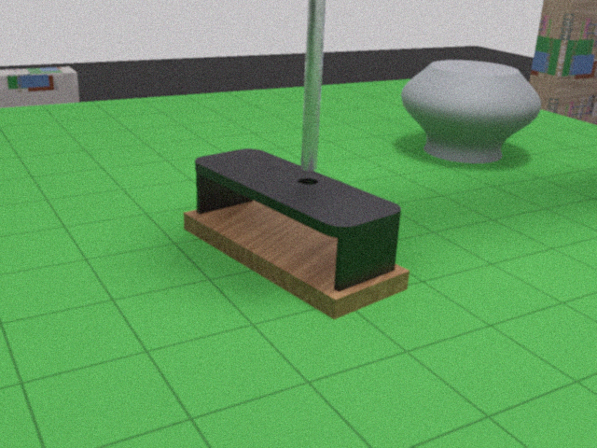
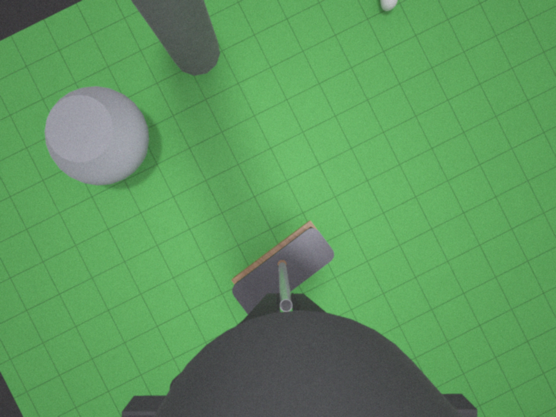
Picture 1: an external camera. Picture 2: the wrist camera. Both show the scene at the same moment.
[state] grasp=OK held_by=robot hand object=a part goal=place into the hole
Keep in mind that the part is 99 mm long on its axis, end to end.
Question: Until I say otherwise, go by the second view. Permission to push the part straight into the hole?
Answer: Yes. It's lined up and straight, so guide it straight in.
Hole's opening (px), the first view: (308, 181)
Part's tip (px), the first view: (308, 168)
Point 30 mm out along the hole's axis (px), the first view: (311, 120)
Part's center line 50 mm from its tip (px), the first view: (314, 61)
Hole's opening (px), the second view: (282, 264)
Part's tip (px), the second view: (282, 266)
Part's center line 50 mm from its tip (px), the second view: (283, 280)
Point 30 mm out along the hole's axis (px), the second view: (282, 272)
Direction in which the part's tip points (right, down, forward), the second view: [-0.01, 0.00, 1.00]
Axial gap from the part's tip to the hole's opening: 7 mm
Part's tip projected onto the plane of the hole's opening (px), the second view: (282, 264)
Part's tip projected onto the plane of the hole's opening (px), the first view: (308, 181)
